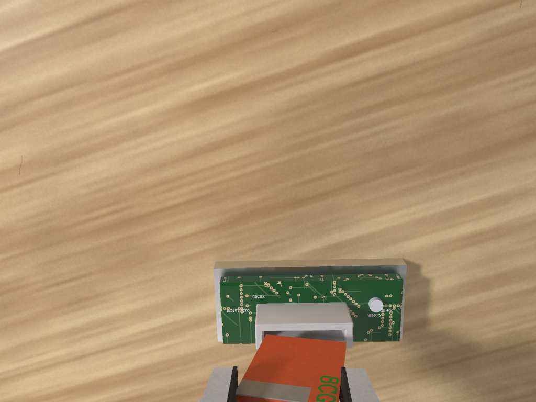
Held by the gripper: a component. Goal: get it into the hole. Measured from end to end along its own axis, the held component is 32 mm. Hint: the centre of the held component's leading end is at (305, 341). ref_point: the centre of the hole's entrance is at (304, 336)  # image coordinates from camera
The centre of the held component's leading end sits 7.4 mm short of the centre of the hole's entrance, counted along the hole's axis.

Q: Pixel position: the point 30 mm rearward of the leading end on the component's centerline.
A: (286, 399)
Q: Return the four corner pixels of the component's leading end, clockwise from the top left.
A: (266, 334), (346, 341), (346, 348), (266, 340)
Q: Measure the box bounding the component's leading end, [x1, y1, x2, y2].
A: [266, 334, 346, 348]
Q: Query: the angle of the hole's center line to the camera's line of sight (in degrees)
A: 32°
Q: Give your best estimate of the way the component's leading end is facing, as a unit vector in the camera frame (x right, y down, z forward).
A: [0.23, -0.15, 0.96]
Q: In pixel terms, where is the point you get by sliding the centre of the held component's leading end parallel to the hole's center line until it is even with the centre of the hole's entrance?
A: (303, 327)
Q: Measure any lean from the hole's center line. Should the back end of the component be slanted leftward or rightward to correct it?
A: It should be slanted rightward.
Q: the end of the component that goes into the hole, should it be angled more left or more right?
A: left
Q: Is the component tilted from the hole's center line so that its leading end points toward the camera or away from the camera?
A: away
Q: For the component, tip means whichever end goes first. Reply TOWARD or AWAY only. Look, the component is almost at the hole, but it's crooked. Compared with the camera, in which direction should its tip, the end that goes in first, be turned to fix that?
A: TOWARD
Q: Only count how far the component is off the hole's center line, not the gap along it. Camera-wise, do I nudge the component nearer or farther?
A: farther
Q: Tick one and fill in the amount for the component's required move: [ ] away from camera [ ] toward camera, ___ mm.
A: Away from camera, 3.2 mm
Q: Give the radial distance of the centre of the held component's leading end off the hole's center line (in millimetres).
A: 3.2 mm
